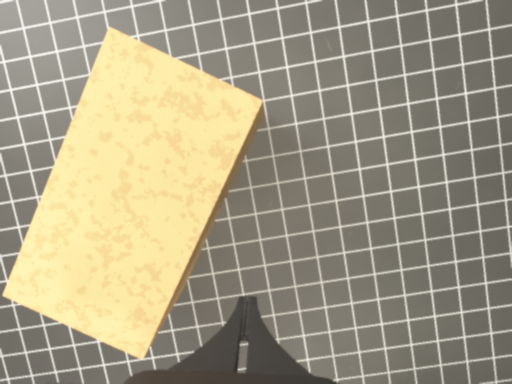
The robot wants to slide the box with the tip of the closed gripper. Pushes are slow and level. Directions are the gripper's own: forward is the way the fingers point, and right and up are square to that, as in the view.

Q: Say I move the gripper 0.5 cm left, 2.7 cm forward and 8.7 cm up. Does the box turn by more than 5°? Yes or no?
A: Yes
